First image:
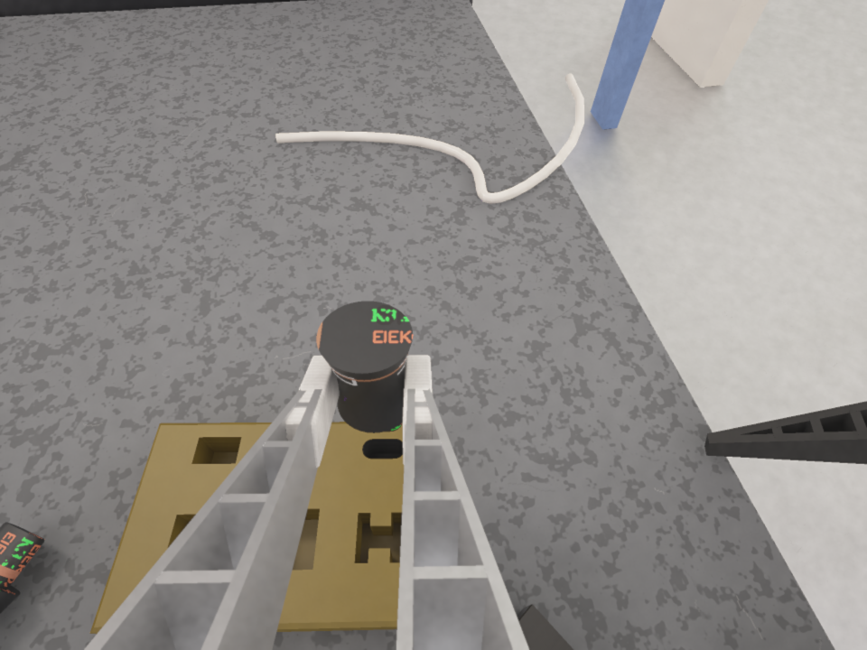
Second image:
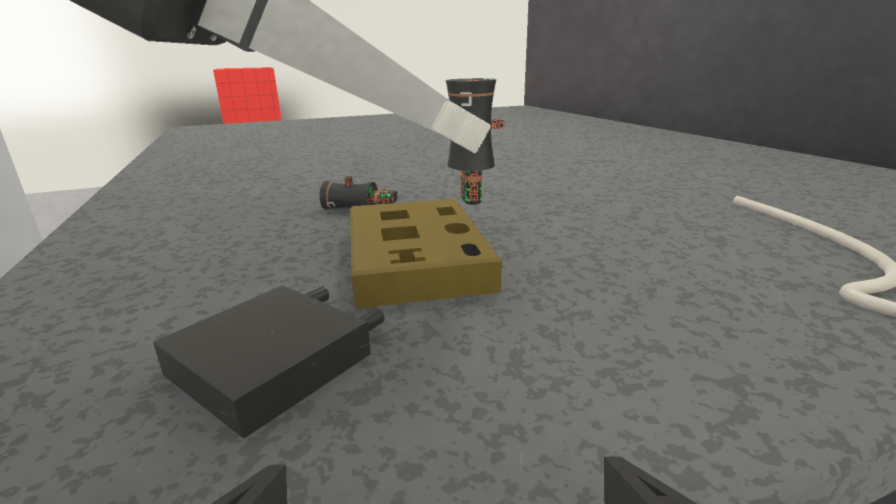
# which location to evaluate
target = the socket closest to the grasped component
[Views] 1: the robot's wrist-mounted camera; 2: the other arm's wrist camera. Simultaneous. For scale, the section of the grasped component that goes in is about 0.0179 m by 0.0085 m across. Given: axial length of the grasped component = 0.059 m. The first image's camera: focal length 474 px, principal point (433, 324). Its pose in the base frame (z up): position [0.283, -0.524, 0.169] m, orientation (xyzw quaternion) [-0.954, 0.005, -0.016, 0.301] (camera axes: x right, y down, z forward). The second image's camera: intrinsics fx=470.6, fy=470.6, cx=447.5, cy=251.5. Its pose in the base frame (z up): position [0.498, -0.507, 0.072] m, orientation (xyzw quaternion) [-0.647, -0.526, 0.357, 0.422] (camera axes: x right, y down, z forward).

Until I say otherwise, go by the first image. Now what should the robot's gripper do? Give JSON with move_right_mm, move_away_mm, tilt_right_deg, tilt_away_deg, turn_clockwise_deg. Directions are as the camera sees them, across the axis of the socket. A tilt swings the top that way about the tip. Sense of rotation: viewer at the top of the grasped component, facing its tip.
{"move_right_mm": 0.0, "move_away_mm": -0.2, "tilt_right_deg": 0, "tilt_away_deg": 0, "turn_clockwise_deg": 0}
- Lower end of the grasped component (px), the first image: (379, 421)
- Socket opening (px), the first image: (383, 448)
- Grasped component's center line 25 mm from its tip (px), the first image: (374, 391)
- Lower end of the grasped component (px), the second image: (471, 200)
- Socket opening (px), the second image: (470, 249)
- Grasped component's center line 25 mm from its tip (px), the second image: (471, 151)
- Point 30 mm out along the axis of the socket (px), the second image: (470, 196)
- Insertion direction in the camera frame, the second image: [0.02, 0.92, 0.39]
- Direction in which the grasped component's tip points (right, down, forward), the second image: [0.02, 0.92, 0.39]
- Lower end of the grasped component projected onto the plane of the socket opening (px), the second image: (470, 249)
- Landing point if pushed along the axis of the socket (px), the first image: (383, 448)
